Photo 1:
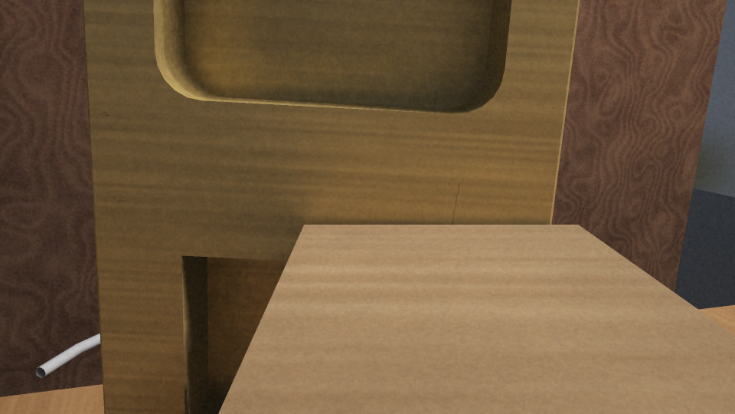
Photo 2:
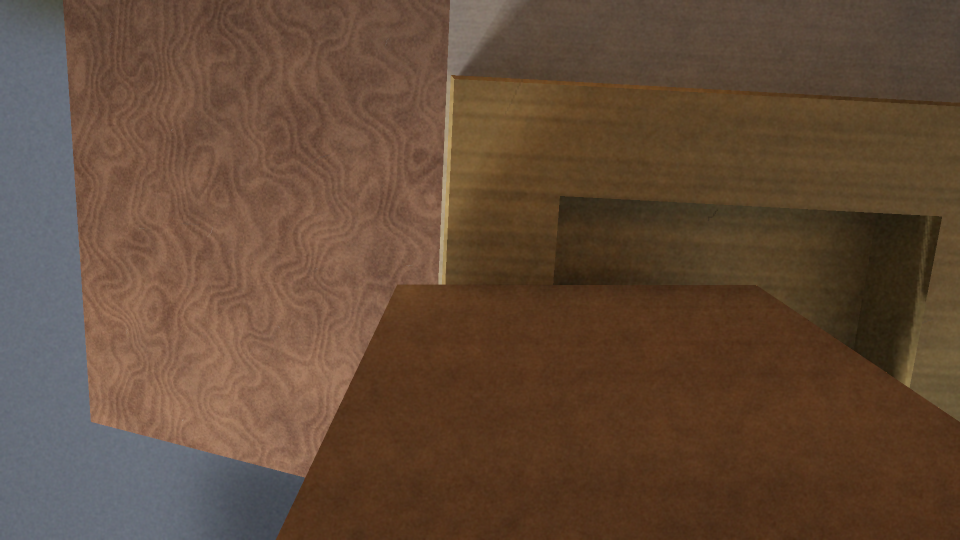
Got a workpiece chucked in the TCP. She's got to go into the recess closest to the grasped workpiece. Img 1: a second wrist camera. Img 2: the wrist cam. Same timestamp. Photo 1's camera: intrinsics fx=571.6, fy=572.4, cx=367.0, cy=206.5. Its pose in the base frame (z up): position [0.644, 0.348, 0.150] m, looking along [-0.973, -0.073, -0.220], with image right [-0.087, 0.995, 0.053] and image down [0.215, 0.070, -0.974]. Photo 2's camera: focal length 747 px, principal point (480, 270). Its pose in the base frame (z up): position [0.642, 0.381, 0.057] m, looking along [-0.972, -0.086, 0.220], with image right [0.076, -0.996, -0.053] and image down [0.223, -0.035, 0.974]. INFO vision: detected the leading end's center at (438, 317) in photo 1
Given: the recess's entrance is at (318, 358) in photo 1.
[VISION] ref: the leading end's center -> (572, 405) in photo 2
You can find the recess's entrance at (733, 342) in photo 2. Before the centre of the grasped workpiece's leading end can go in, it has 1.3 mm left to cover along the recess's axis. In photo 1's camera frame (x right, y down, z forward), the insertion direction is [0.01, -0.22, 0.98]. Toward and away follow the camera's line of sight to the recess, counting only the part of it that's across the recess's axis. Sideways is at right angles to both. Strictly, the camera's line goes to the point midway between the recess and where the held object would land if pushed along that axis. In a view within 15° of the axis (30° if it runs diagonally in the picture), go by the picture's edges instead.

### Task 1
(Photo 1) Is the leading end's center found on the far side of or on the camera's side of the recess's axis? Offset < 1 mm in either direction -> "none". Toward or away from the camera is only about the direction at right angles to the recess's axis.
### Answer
Camera's side

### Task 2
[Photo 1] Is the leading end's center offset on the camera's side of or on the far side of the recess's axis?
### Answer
Camera's side

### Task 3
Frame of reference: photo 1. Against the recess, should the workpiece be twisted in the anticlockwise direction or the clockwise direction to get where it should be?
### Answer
clockwise

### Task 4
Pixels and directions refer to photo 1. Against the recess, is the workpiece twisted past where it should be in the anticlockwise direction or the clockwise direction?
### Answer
anticlockwise

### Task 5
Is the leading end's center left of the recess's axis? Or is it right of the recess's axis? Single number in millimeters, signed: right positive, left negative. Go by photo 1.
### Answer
25

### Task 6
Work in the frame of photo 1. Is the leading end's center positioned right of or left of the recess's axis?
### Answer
Right
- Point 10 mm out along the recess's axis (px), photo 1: (314, 383)
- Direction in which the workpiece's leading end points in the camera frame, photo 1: [0.01, -0.22, 0.98]
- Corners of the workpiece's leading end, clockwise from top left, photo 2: (400, 286), (751, 287), (733, 516), (406, 516)
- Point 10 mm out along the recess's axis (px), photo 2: (756, 364)
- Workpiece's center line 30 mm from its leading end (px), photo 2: (601, 506)
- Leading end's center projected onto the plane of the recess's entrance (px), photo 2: (571, 402)
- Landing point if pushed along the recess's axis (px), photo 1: (437, 314)
